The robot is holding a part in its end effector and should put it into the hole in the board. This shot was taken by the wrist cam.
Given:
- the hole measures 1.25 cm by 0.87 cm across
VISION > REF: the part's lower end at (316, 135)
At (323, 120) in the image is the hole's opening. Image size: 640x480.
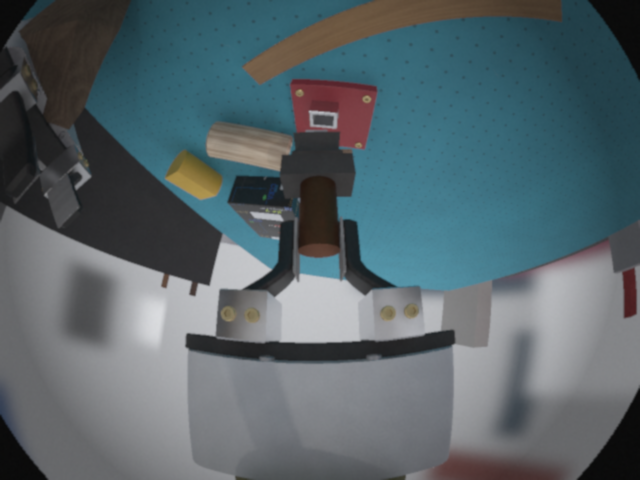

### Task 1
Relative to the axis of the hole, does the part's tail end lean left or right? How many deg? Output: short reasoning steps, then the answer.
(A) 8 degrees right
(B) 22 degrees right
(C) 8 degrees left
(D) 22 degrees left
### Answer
Tip at (316, 135)
50 mm back along its center line: (318, 208)
If it were straight, that would be at (300, 214)
The difference has a component of 16.4 px right
At about 2.24 px/mm, that's 16.4 / 2.24 = 7.3 mm
Its tail end leans asin(7.3 / 50) = 8° that way, so its tip points left
Final answer: A
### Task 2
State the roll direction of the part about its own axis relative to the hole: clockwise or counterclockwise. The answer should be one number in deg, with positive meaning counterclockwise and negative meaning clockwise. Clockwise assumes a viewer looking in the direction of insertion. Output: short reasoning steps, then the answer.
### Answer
Across its tip, its midline runs from (306, 135) to (326, 135)
Matched to the hole, that would run from (306, 135) to (326, 135)
So it's rolled about 0°
Final answer: 0
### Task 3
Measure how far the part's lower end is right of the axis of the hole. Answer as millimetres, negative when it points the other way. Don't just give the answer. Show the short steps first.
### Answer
Tip at (316, 135), hole at (323, 120)
Gap along the axis ≈ 12.3 mm
Pushed straight in, it lands at (319, 121)
Its miss has a component of 3.1 px left
Scale that way ≈ 1.68 px/mm
Offset = 3.1 / 1.68 = 1.8 mm
Final answer: -1.8
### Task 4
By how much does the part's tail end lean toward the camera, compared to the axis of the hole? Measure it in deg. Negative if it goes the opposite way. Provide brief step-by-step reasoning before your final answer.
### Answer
If it were straight, the part would be seen about 47° from end-on
It's seen about 39° from end-on
Its tail end leans 47 - 39 = 8° toward the camera, so its tip points away from the camera
Final answer: 8
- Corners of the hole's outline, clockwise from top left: (312, 114), (333, 116), (333, 126), (313, 124)
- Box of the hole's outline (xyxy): [312, 114, 333, 126]
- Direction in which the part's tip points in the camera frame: [0.00, -0.90, 0.44]
